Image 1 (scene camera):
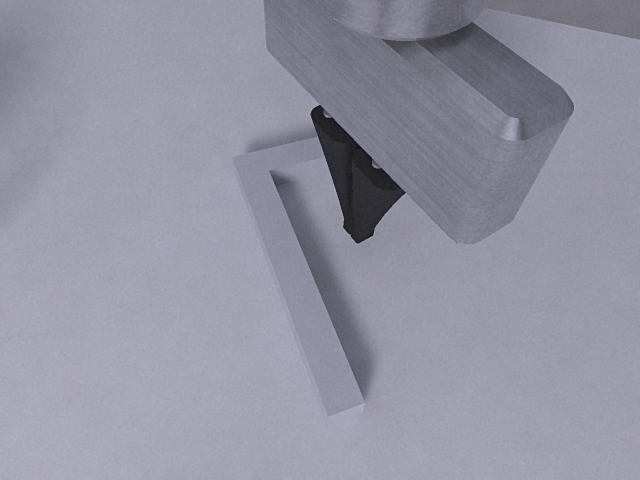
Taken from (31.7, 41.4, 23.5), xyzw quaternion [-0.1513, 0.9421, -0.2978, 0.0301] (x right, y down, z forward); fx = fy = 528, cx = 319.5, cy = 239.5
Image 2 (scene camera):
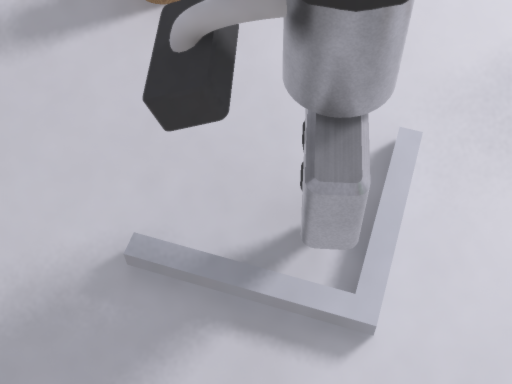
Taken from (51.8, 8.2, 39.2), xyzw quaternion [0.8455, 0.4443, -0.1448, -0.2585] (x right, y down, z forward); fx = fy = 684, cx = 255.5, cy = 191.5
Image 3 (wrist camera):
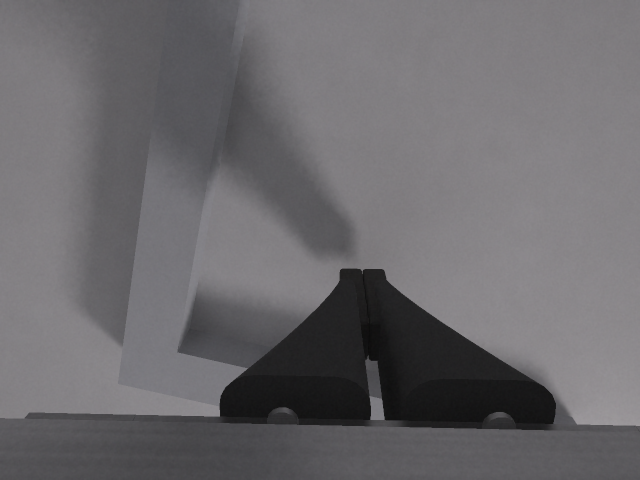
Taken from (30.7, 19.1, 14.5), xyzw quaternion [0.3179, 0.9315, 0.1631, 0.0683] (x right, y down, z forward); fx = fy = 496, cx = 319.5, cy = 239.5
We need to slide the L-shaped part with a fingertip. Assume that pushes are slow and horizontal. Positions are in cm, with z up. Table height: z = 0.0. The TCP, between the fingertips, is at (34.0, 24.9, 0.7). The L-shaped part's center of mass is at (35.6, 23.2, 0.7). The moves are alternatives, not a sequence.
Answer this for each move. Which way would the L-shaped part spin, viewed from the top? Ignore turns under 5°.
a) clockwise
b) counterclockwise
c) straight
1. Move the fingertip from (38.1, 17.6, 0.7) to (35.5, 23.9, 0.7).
c
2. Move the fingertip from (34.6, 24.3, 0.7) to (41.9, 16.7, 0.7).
c
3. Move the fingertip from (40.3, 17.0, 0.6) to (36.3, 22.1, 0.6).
c
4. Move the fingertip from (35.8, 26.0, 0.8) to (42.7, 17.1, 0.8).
a
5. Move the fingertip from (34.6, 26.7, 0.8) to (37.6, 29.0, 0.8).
a
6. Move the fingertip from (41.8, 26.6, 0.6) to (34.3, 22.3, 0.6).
c
